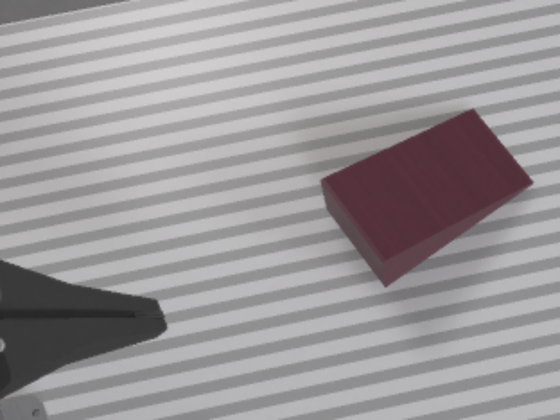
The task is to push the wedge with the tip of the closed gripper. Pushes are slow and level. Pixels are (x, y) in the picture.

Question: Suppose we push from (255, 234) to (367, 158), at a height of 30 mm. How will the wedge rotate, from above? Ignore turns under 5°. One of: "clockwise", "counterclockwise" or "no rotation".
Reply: clockwise
